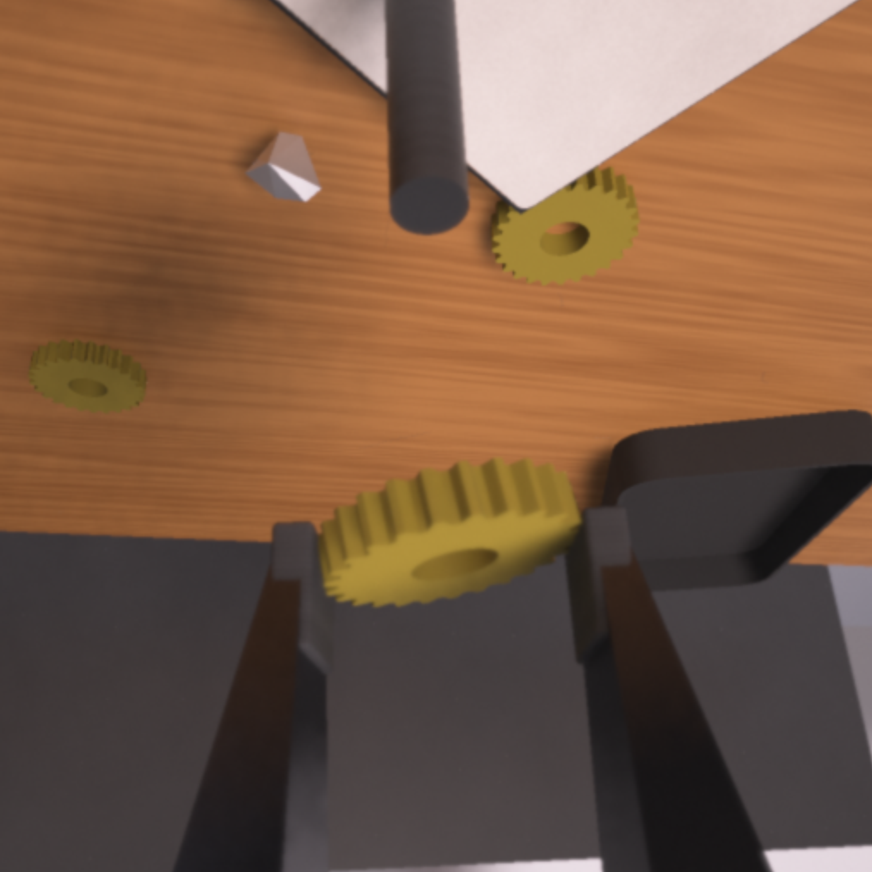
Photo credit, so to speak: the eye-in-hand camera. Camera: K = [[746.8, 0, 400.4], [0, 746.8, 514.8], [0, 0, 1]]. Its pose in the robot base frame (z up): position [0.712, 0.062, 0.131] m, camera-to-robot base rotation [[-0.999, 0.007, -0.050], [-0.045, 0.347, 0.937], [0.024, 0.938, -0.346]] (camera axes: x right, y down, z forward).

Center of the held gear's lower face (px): [443, 518]
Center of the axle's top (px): [429, 207]
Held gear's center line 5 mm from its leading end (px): [451, 548]
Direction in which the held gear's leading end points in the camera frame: [-0.20, -0.91, 0.36]
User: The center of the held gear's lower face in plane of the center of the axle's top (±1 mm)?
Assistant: No
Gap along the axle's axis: 34 mm
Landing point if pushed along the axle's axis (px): [434, 327]
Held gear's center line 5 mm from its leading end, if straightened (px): [445, 549]
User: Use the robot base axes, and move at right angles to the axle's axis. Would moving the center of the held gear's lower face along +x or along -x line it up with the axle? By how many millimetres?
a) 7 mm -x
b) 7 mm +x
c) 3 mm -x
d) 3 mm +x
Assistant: d
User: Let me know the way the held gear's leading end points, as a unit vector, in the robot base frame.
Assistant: [0.17, 0.03, -0.98]
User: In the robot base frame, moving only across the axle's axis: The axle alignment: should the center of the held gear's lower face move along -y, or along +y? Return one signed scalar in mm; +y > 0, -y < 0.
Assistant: -28
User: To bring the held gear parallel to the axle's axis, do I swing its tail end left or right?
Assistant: Left
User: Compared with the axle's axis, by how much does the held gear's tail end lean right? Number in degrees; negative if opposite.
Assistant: +10
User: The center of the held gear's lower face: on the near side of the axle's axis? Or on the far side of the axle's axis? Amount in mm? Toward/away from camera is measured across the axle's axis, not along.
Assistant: 28 mm to the far side
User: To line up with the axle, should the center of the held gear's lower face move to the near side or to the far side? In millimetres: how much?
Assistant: 28 mm to the near side
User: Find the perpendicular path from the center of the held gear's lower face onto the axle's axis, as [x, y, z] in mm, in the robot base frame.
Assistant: [3.1, -27.5, 0.0]
